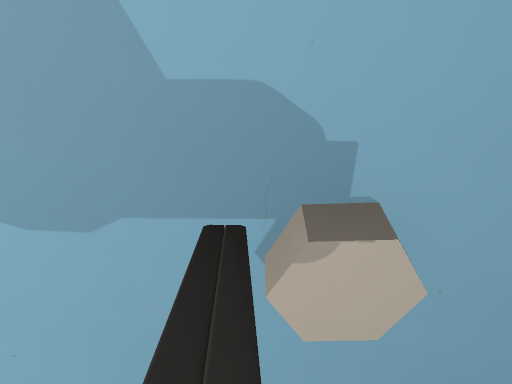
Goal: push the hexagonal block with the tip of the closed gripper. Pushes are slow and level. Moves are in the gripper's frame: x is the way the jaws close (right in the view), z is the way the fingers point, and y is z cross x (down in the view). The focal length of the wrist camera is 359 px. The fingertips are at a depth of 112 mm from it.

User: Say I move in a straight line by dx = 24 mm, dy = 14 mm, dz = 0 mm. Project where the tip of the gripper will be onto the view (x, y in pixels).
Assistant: [300, 265]

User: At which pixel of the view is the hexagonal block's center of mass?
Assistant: [340, 273]

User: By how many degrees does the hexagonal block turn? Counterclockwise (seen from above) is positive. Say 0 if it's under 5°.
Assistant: 0
